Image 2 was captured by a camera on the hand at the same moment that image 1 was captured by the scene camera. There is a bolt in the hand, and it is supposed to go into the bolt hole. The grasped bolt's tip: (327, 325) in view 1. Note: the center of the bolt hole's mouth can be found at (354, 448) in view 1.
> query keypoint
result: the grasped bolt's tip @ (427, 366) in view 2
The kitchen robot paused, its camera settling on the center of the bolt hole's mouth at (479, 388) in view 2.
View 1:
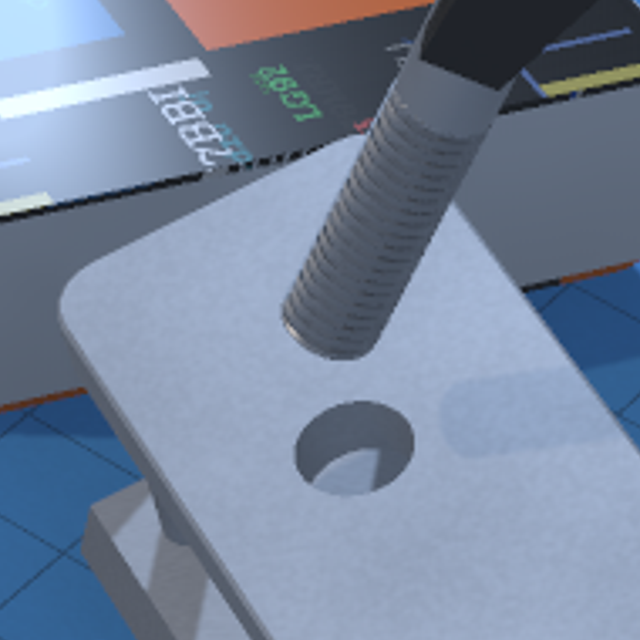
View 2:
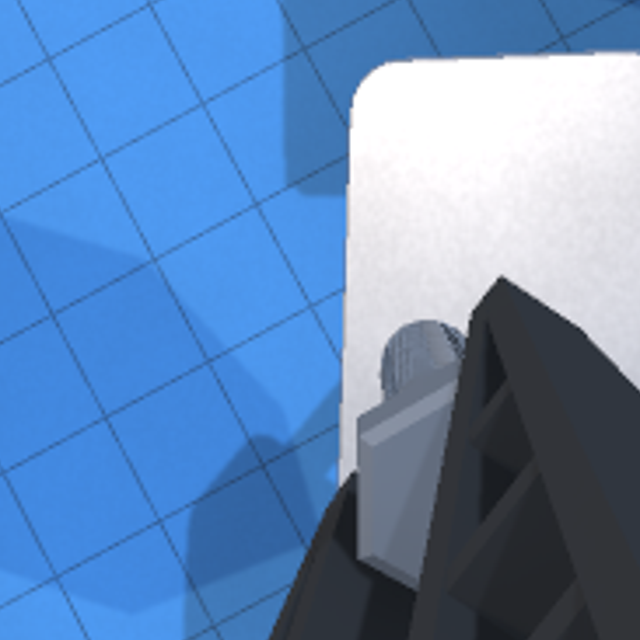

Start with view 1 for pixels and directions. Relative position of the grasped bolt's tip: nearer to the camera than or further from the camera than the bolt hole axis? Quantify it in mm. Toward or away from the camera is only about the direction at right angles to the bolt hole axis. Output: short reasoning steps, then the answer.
View 1: tip at (327, 325), bolt hole at (354, 448)
View 2: tip at (427, 366), bolt hole at (479, 388)
Let g be the gap along the axis, d the offset away from view 1's camera, and s the offset to the right in view 1
s ≈ 0.4 mm
In view 1 it looks 9.6 mm out along the axis: 0.64 g + 0.77 d = 9.6
In view 2 it looks -1.9 mm across the axis (down is positive): -0.94 d + 0.33 s = -1.9
Solving: g = 12.4 mm, d = 2.2 mm
=> further, 2.2 mm

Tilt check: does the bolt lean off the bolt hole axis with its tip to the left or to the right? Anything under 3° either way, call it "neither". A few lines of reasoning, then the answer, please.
Tip at (327, 325)
20 mm back along its center line: (421, 144)
If it were straight, that would be at (283, 154)
The difference has a component of 136.5 px to the right
At about 13.73 px/mm, that's 136.5 / 13.73 = 9.9 mm
Its tail end leans asin(9.9 / 20) = 30° that way, so its tip points to the left
=> left
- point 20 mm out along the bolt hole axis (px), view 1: (311, 284)
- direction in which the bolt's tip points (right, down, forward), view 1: [-0.23, 0.65, 0.73]
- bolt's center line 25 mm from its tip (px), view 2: (444, 422)
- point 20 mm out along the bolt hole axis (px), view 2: (373, 391)
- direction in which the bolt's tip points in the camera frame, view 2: [-0.05, -0.05, 1.00]
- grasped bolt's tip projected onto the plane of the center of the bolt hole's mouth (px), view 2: (489, 366)
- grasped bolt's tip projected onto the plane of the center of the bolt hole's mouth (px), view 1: (354, 426)

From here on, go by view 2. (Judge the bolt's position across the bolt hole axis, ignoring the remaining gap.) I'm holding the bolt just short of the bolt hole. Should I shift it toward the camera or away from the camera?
I should shift it away from the camera.

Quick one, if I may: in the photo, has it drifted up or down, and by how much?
Up, 1.9 mm

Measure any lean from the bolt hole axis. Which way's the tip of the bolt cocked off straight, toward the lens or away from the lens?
Away

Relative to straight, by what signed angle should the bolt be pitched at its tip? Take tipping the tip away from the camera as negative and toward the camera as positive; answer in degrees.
+28°
